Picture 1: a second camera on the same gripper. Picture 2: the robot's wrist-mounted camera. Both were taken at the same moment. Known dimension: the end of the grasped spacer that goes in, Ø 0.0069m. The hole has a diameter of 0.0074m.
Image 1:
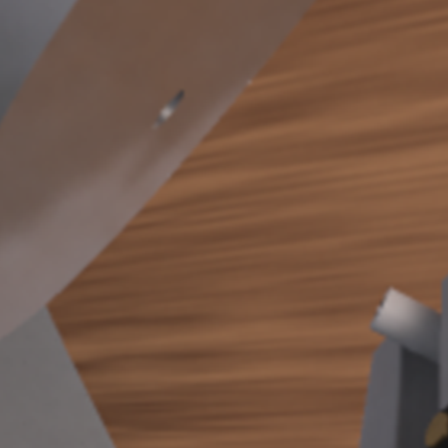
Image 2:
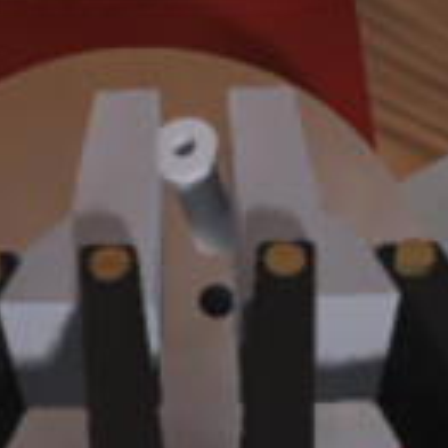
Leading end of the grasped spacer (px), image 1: (379, 308)
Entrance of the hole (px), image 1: (169, 109)
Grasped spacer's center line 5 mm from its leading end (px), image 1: (409, 323)
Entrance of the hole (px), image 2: (216, 300)
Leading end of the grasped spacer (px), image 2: (215, 235)
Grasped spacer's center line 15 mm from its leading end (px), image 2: (197, 184)
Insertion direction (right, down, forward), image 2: [0.01, 0.57, 0.82]
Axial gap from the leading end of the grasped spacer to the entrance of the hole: 44 mm
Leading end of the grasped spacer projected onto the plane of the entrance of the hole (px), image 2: (214, 335)
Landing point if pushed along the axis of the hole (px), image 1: (148, 123)
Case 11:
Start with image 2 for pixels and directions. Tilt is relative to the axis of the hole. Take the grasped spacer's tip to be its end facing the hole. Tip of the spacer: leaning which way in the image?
Right
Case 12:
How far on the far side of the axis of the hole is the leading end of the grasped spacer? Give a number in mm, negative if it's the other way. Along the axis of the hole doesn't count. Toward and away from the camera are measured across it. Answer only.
-7
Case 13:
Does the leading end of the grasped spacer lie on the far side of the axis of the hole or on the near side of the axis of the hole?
Near side
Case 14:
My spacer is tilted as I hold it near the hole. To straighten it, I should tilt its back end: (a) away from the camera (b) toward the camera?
b
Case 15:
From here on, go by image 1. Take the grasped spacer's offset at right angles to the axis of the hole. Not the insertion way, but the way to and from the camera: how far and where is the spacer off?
6 mm too close to the camera
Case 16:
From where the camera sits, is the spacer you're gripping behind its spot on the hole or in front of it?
In front
